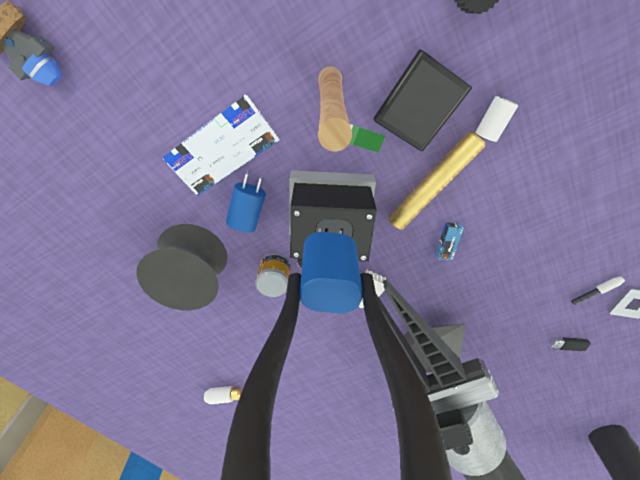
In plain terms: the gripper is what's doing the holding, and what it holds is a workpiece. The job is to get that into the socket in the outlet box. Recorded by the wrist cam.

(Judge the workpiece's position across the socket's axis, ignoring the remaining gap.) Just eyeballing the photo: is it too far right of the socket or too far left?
It's too far left.
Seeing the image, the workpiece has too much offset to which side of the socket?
The left
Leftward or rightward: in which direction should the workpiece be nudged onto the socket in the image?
Rightward
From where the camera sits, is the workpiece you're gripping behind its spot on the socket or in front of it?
In front
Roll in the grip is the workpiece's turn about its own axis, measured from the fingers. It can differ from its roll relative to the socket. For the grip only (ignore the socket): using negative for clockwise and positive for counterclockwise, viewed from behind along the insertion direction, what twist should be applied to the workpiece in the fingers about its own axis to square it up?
7°
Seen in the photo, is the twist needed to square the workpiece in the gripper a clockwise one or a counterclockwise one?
It's a counterclockwise twist.
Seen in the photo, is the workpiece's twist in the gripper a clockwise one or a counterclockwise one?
It's a clockwise twist.
